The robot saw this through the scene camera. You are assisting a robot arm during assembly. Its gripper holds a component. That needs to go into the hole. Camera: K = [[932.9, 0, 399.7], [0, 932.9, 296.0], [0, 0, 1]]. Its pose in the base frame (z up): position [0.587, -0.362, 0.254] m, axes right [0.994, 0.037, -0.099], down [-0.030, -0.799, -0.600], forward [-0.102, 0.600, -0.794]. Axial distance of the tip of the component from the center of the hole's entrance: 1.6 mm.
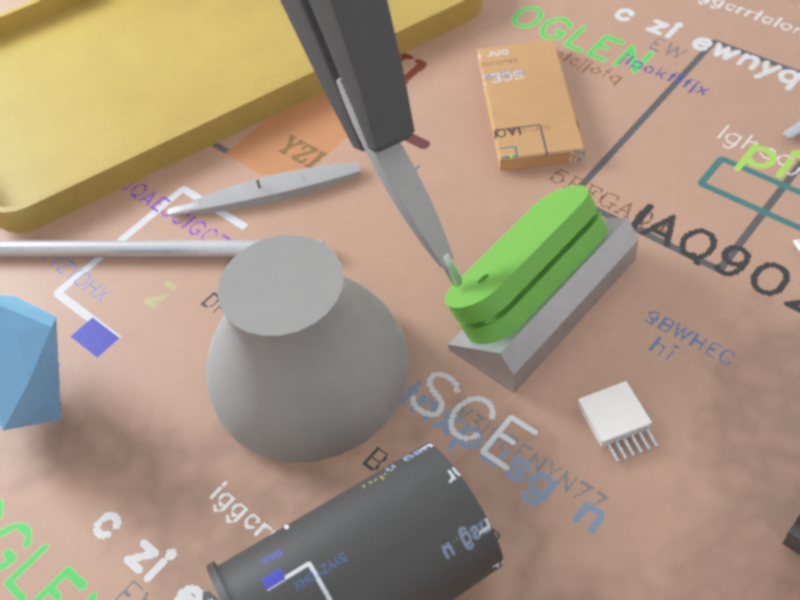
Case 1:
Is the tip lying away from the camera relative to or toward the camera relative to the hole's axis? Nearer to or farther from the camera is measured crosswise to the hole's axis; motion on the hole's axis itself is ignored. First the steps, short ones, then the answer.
Tip at [459, 284], hole at [483, 278]
Gap along the axis ≈ 1.6 mm
Pushed straight in, it lands at [461, 288]
Its miss has a component of 1.9 px away from the camera
Scale that way ≈ 1.33 px/mm
Offset = 1.9 / 1.33 = 1.4 mm
Final answer: away

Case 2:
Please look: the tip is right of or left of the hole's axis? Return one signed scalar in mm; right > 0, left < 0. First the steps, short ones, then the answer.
Tip at [459, 284], hole at [483, 278]
Gap along the axis ≈ 1.6 mm
Pushed straight in, it lands at [461, 288]
Its miss has a component of 23.8 px left
Scale that way ≈ 3.2 px/mm
Offset = 23.8 / 3.2 = 7.4 mm
Final answer: -7.4

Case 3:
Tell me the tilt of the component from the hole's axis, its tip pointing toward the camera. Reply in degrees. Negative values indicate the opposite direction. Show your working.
Tip at [459, 284]
30 mm back along its center line: [414, 204]
If it were straight, that would be at [411, 207]
The difference has a component of 0.8 px away from the camera
At about 1.06 px/mm, that's 0.8 / 1.06 = 0.8 mm
Its back end leans asin(0.8 / 30) = 2° that way, so its tip points toward the camera
Final answer: 2

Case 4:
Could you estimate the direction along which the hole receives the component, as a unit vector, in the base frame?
[0.44, -0.36, -0.82]

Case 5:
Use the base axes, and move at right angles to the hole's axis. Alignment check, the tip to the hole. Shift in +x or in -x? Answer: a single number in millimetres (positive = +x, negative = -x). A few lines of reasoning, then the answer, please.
Move right ≈ 7.5 mm, along [0.87, 0.40, 0.29]
Move away from the camera ≈ -1.5 mm, along [-0.23, 0.84, -0.49]
x: 7.5 × 0.87 + -1.5 × -0.23 = 6.9 mm
Final answer: 6.9

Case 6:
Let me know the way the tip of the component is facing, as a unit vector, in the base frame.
[0.41, -0.40, -0.82]

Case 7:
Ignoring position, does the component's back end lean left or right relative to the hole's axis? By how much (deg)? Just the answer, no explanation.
right, 3 deg

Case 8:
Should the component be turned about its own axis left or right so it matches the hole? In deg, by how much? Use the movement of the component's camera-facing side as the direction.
Can't tell exactly from this view: probably between 28 deg left and 8 deg right. A closer look or another angle would help.

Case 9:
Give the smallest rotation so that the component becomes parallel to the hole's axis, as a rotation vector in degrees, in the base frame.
[2, -2, 2]

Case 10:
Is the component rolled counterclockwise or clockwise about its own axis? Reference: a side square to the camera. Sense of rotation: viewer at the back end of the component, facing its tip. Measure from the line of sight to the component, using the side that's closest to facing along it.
counterclockwise
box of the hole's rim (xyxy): [477, 273, 488, 282]
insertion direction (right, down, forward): [0.50, 0.77, 0.39]
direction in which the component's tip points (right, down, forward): [0.47, 0.80, 0.37]
